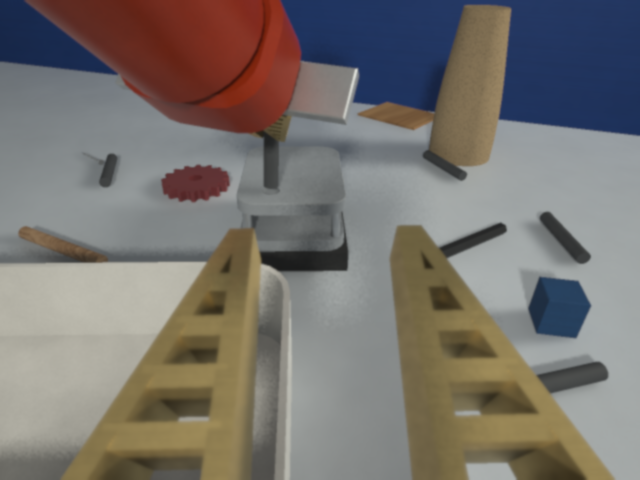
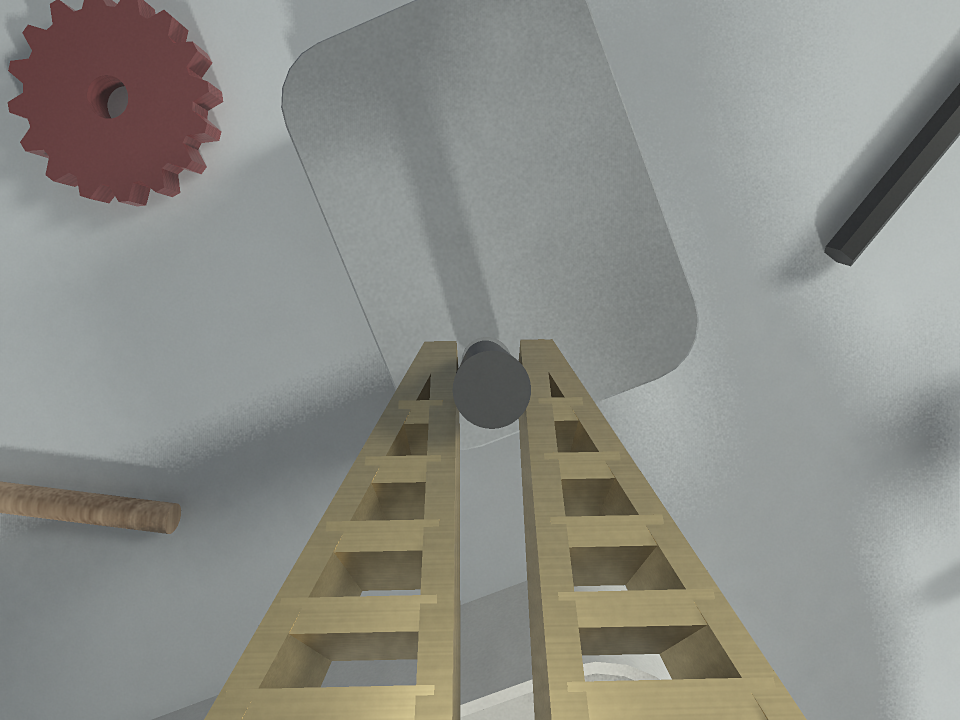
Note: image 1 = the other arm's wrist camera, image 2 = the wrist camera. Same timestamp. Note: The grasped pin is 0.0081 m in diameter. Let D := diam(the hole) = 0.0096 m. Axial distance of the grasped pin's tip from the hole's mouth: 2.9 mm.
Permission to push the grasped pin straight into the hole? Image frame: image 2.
No. Swing the grasped pin's back end 3° down in the image, pivoting on its tip. Then guide it straight in.
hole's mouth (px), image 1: [271, 190]
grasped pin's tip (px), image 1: [270, 185]
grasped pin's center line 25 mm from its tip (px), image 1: [271, 140]
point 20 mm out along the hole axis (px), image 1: [269, 156]
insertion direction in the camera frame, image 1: [-0.02, 0.84, 0.55]
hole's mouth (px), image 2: [486, 362]
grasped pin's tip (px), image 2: [485, 362]
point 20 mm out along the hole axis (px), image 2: [484, 376]
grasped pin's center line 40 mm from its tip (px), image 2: [490, 382]
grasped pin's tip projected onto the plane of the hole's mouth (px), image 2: [485, 360]
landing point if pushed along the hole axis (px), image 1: [271, 190]
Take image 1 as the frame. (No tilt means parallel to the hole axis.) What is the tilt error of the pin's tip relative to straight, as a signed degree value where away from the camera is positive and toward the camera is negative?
-2°
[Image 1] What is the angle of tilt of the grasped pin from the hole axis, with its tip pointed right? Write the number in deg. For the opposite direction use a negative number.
-3
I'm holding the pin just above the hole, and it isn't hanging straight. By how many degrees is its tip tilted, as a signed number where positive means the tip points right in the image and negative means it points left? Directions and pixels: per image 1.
-3°
